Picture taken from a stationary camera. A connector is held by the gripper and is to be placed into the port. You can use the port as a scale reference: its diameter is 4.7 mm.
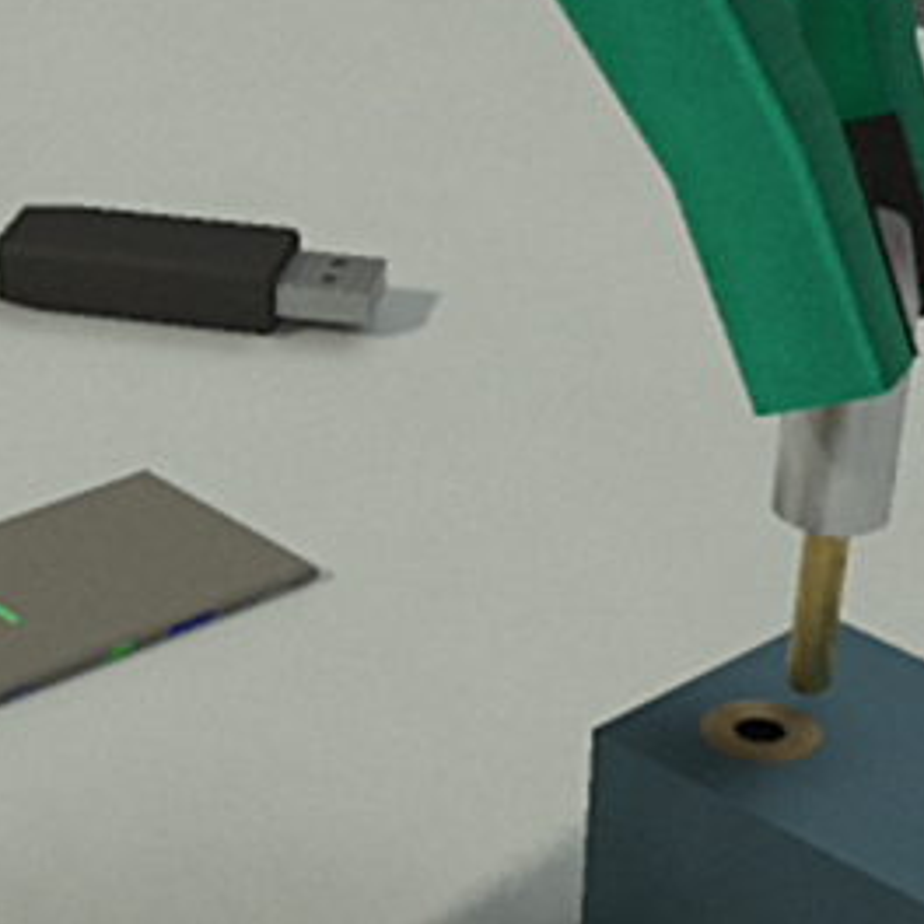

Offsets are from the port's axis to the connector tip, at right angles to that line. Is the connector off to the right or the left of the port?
It's off to the right.

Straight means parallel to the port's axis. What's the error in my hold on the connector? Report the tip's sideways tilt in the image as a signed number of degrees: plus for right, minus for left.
-2°

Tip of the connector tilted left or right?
Left

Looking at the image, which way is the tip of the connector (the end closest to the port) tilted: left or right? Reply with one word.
left

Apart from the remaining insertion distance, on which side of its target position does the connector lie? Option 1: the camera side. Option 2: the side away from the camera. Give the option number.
2
